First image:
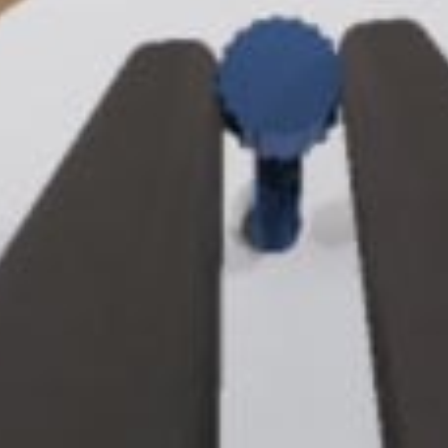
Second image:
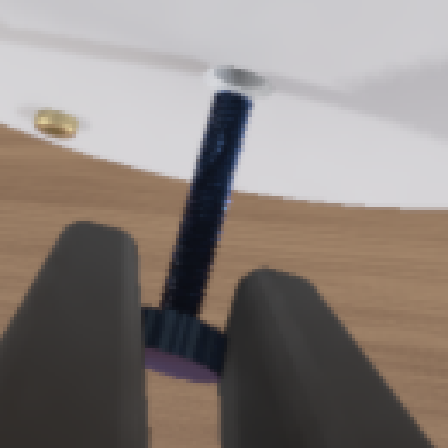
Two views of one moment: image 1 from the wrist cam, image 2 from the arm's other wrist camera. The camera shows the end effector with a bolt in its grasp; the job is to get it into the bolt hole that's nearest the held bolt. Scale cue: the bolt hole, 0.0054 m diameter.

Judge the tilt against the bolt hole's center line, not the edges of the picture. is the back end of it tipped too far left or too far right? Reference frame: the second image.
left
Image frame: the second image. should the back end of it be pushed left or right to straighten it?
right
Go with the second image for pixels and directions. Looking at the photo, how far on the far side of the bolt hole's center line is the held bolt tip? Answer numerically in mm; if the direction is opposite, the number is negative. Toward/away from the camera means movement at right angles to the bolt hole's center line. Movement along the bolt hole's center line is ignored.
-2.3
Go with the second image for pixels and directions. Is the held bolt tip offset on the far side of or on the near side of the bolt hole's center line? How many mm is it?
Near side, 2.3 mm
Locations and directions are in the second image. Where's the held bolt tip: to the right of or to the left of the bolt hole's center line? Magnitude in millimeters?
Left, 0.2 mm
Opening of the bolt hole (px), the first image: (270, 216)
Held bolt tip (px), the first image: (276, 229)
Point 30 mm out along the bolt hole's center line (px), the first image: (248, 30)
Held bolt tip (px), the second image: (233, 98)
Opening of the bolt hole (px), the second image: (238, 83)
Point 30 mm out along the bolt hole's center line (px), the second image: (177, 424)
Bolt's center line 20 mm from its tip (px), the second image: (177, 318)
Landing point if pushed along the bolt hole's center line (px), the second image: (238, 73)
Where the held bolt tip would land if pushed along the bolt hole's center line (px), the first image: (278, 242)
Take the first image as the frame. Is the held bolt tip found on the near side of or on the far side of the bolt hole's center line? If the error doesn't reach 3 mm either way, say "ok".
ok
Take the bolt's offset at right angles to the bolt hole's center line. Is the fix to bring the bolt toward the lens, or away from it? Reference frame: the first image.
Away from the lens, 2.3 mm.
